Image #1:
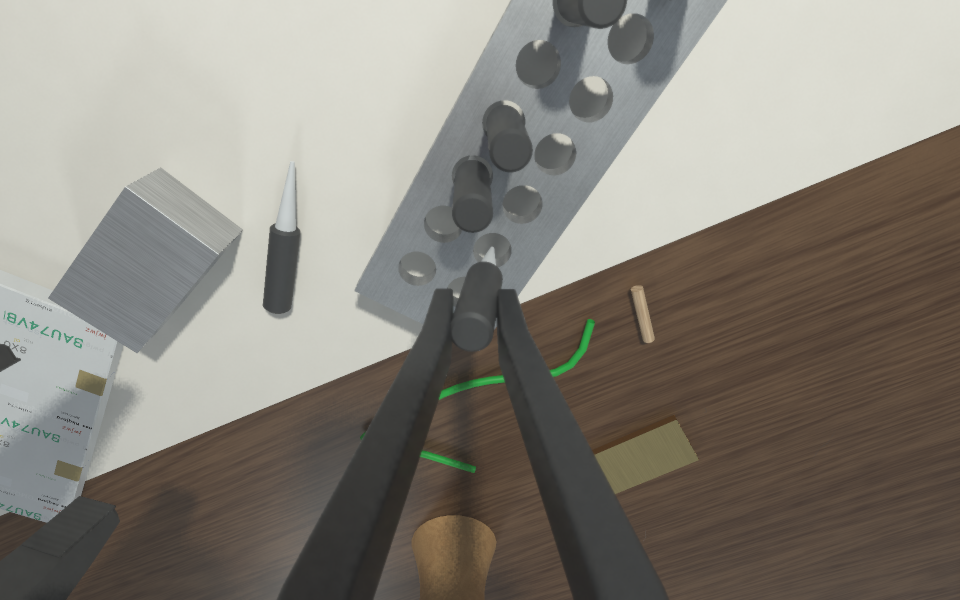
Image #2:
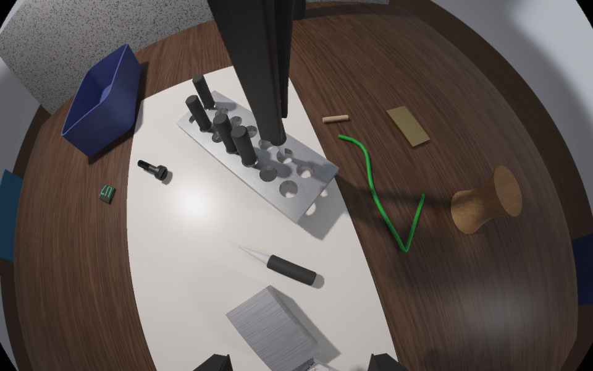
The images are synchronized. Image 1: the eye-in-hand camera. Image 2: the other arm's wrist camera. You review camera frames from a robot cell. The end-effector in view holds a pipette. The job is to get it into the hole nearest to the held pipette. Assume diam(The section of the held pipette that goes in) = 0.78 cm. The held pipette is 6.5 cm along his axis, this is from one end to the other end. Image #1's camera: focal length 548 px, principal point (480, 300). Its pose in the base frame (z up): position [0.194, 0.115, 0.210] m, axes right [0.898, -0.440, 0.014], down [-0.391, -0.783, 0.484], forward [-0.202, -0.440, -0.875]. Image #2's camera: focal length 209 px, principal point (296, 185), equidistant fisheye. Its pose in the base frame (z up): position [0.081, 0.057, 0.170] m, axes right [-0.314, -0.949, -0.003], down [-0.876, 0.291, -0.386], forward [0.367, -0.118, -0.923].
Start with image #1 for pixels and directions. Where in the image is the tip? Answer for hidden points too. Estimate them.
(492, 248)
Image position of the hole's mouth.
(492, 250)
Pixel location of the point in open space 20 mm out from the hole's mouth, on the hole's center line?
(494, 275)
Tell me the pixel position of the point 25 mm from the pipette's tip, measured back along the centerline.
(485, 275)
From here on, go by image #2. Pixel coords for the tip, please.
(283, 155)
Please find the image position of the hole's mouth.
(285, 155)
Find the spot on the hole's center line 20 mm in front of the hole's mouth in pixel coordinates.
(283, 141)
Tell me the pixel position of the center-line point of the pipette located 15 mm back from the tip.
(280, 147)
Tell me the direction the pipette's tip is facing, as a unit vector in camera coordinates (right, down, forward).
[0.08, 0.28, 0.96]
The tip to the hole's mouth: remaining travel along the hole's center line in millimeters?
0 mm
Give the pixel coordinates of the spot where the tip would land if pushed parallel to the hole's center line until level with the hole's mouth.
(283, 155)
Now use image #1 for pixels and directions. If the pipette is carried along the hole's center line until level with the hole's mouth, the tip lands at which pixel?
(492, 248)
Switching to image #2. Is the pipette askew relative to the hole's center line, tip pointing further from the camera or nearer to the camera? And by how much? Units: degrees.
further, 6°
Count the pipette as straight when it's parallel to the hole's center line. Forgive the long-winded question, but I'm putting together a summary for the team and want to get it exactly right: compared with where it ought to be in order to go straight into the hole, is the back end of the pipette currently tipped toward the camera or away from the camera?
Toward
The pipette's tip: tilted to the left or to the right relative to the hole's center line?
right
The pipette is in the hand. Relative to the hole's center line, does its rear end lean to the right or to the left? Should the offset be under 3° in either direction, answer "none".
left
